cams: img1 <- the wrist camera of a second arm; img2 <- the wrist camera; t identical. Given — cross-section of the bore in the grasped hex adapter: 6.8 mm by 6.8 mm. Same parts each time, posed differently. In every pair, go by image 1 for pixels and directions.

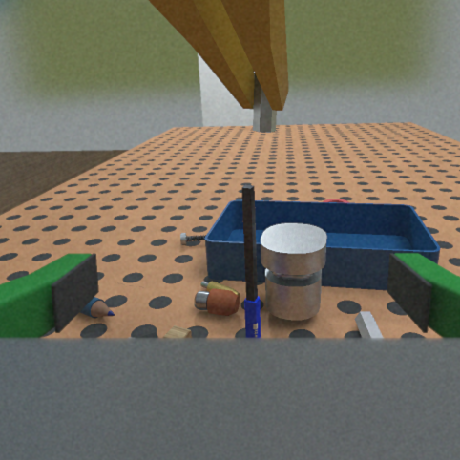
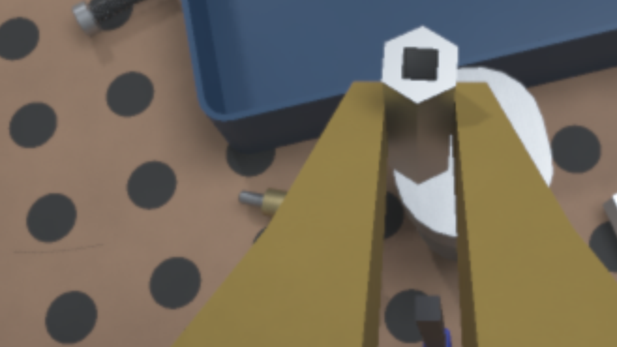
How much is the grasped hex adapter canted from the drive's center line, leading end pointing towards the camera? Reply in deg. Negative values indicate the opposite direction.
1.5

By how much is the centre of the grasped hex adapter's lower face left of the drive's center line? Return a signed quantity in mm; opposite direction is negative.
-11.6

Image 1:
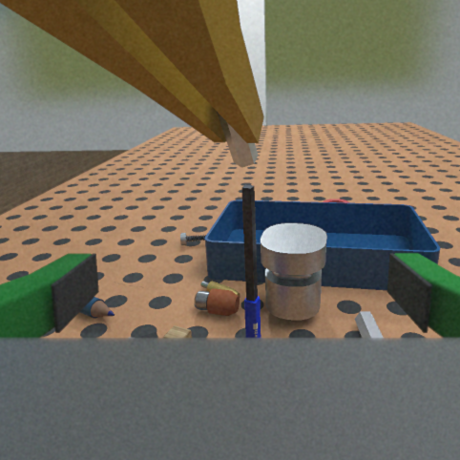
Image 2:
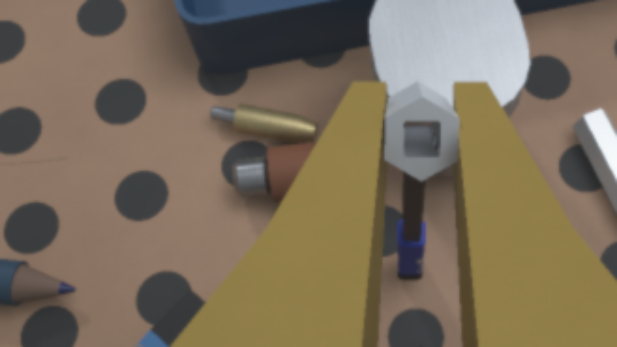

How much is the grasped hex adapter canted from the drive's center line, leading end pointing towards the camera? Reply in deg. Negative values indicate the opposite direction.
-27.4

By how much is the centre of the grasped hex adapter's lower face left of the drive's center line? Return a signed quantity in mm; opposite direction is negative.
0.6

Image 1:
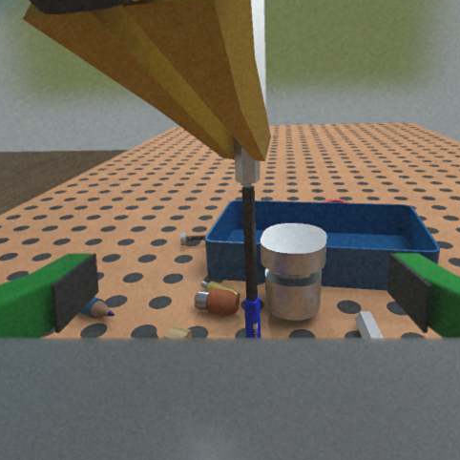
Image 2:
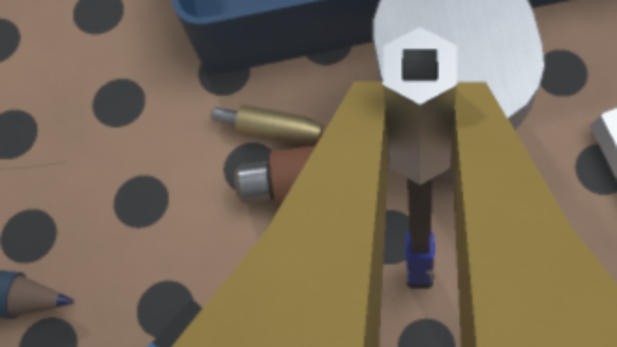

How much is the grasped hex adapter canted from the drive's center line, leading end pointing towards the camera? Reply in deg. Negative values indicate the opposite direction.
-0.2

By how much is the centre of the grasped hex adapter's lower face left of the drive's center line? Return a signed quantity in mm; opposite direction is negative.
0.0

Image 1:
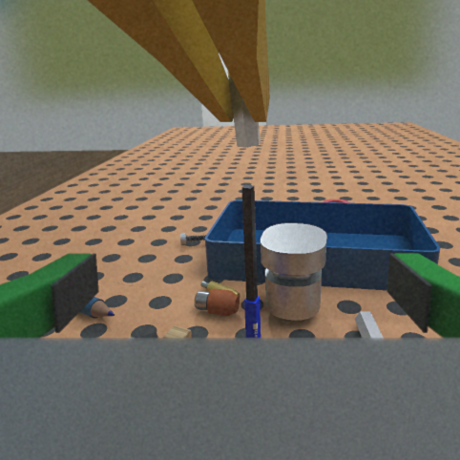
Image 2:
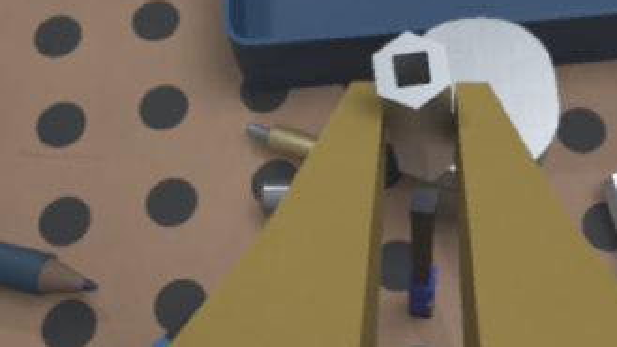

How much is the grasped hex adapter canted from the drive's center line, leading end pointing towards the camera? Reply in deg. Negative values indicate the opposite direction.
-2.2

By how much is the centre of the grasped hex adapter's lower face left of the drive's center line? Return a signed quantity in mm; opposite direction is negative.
-1.4

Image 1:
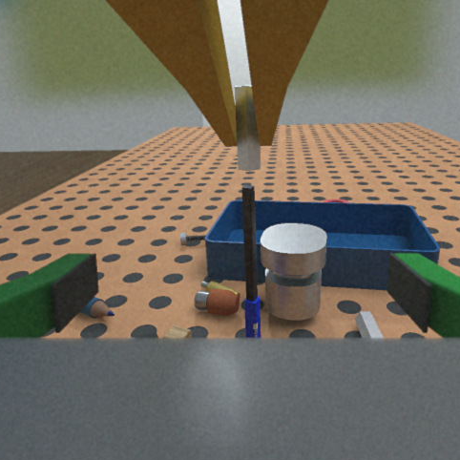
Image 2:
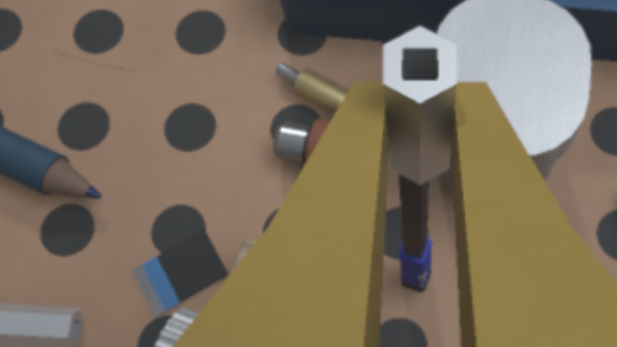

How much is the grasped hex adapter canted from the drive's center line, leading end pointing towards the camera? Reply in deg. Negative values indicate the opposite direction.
0.0

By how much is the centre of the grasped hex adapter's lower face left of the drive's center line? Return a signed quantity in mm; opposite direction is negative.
-1.4
